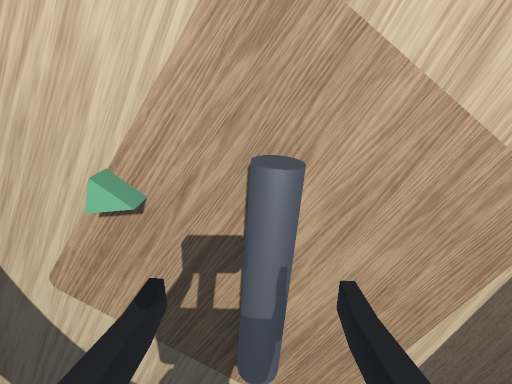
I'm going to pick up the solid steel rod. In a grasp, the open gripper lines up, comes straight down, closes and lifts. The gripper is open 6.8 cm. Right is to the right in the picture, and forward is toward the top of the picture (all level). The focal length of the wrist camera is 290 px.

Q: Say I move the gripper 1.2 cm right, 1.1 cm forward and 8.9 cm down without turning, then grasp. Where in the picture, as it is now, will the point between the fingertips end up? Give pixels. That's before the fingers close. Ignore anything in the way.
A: (274, 190)

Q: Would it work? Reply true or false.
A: false

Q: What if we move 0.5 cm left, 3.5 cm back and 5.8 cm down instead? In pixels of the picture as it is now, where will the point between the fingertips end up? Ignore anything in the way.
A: (246, 275)

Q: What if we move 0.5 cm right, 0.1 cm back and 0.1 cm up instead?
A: (264, 299)

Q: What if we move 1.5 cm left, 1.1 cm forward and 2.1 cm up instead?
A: (200, 311)

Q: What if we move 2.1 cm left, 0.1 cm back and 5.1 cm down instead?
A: (216, 232)

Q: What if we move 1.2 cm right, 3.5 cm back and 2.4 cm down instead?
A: (277, 317)

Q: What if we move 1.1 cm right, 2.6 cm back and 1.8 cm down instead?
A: (276, 311)

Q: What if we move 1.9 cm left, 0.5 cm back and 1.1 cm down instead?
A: (208, 285)

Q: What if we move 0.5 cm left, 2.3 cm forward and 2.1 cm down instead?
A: (240, 217)
